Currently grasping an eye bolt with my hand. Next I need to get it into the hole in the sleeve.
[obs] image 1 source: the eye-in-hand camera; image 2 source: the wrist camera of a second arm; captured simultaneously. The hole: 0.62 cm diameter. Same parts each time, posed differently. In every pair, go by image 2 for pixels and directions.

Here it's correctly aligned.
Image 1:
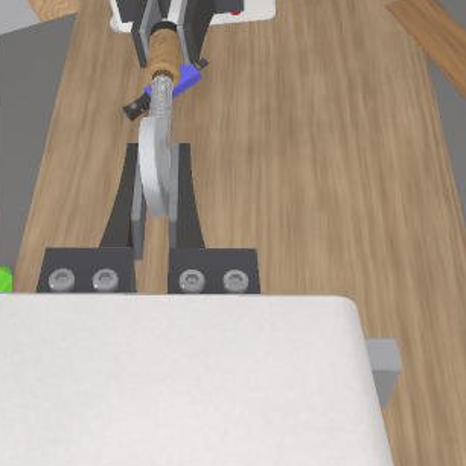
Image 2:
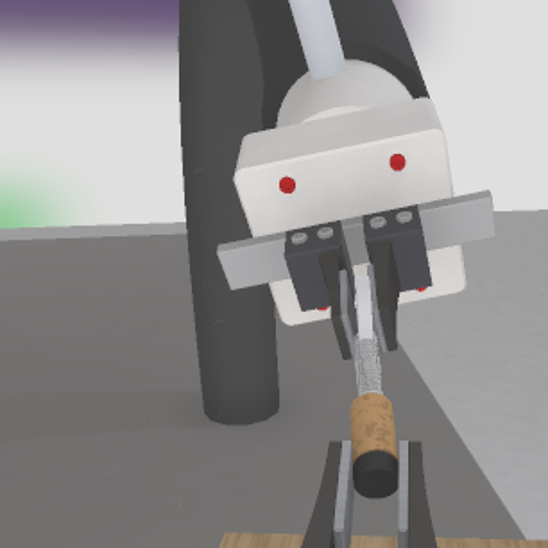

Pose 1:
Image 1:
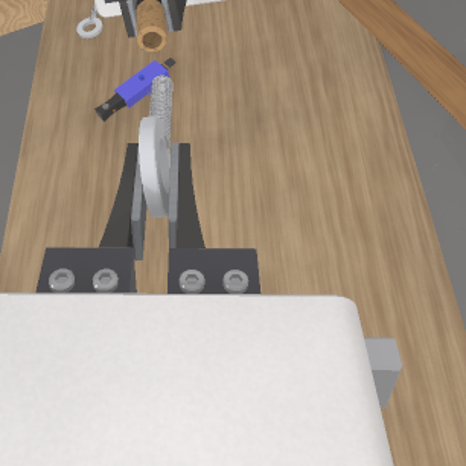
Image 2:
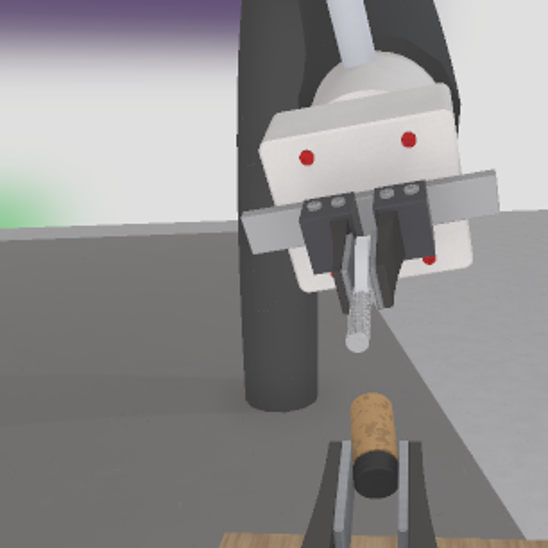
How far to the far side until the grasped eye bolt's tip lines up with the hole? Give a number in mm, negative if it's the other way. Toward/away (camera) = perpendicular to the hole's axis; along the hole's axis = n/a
1
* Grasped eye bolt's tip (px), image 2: (357,343)
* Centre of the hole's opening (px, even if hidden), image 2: (371,408)
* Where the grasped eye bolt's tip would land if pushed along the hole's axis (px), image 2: (361,407)

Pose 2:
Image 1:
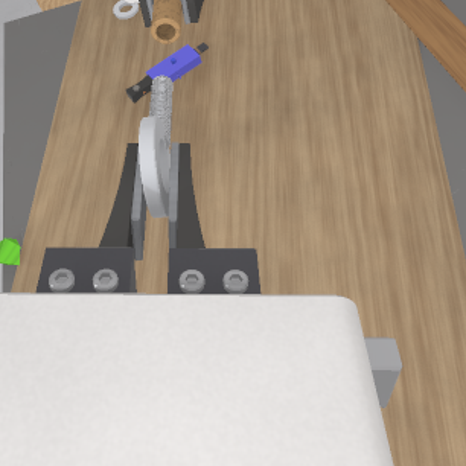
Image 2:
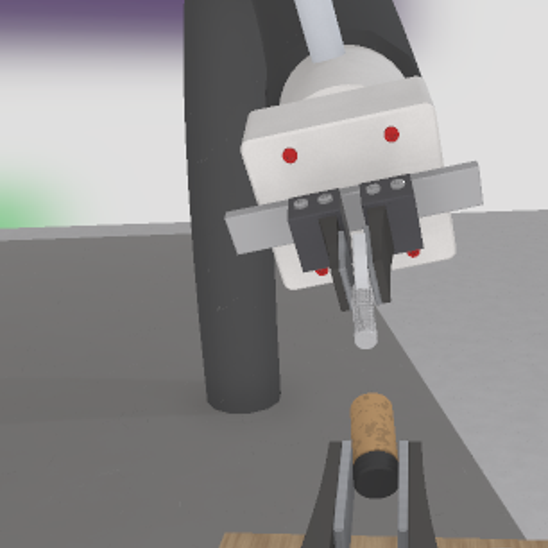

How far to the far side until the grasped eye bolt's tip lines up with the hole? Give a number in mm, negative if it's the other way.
0
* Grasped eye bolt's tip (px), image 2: (365,340)
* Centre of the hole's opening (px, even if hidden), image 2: (371,408)
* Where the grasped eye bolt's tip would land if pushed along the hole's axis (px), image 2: (371,408)

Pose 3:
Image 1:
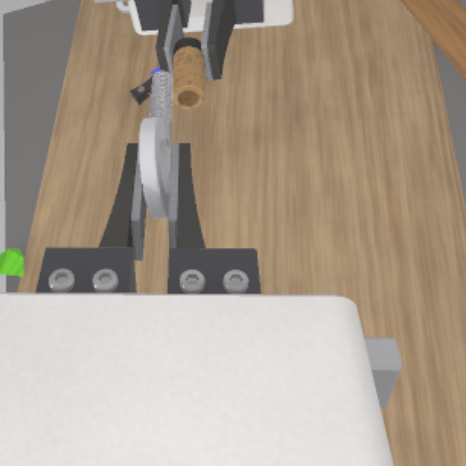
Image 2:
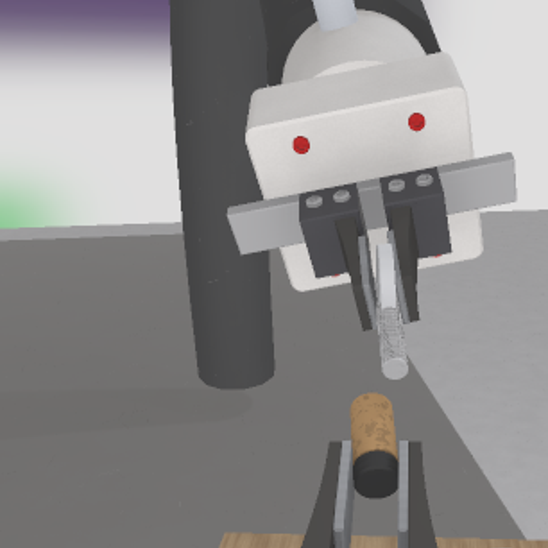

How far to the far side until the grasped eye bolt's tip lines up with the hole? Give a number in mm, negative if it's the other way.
9
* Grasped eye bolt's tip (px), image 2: (395,369)
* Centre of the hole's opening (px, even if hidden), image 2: (371,408)
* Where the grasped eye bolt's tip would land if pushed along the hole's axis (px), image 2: (395,373)

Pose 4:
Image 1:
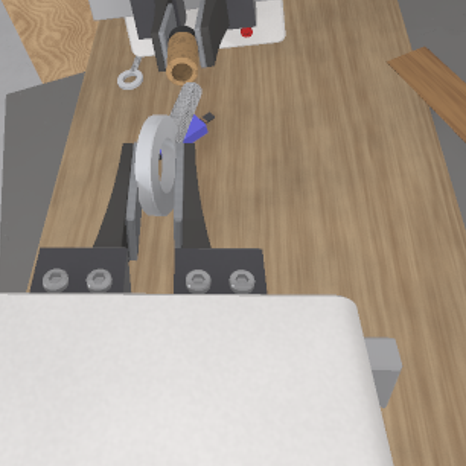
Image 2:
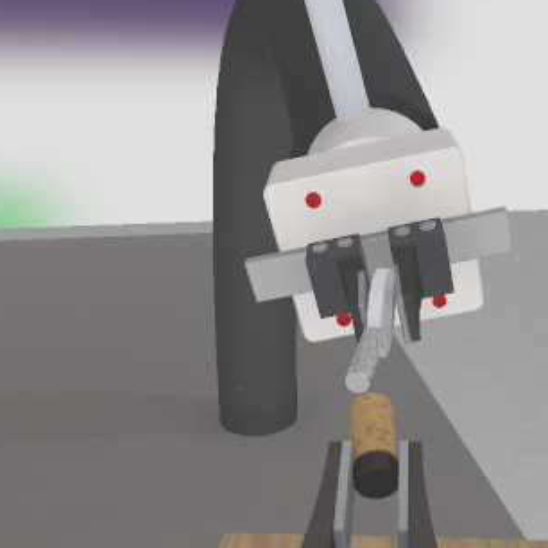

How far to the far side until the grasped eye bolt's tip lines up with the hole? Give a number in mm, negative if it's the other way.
-1
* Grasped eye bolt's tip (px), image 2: (356,383)
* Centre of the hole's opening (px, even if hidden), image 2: (371,408)
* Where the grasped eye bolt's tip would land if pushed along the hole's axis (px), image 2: (358,411)

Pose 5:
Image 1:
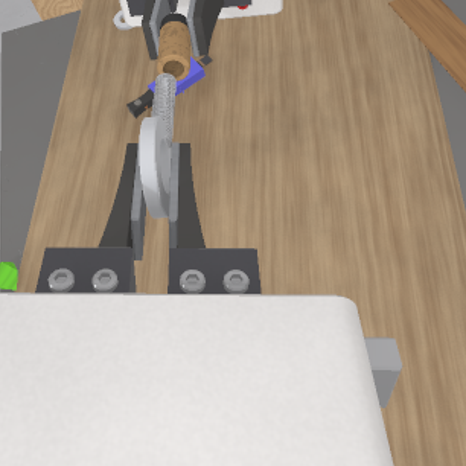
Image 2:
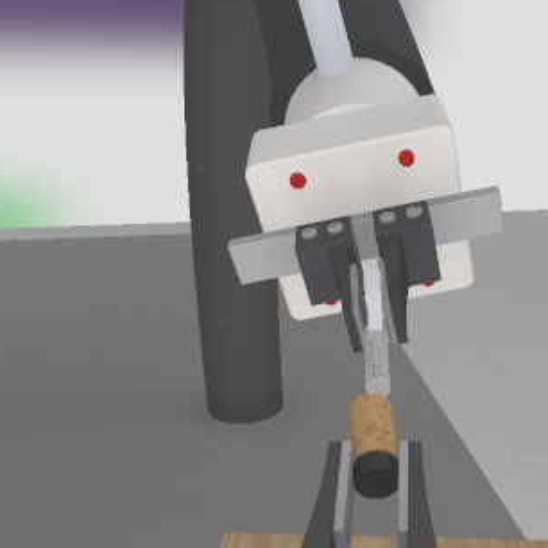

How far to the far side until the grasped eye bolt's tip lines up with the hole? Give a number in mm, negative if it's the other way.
0
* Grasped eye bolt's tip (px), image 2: (378,389)
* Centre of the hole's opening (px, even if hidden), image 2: (371,408)
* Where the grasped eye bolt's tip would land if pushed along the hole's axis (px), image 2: (379,406)
